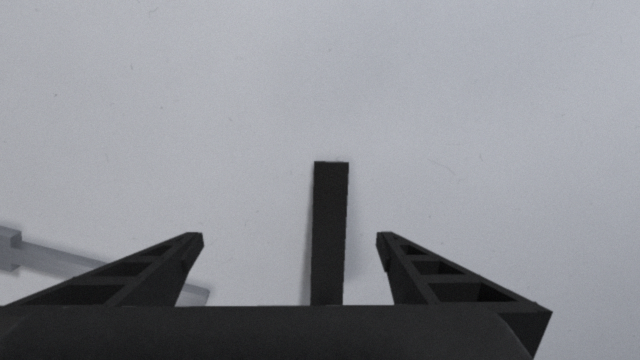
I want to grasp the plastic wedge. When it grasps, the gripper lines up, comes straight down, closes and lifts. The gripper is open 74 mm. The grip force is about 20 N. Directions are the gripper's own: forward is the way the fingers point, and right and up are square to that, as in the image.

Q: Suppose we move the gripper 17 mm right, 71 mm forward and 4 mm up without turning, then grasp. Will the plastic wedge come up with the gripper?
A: No.

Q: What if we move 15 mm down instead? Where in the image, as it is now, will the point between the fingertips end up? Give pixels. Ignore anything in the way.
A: (291, 267)

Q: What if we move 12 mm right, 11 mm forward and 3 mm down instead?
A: (318, 230)
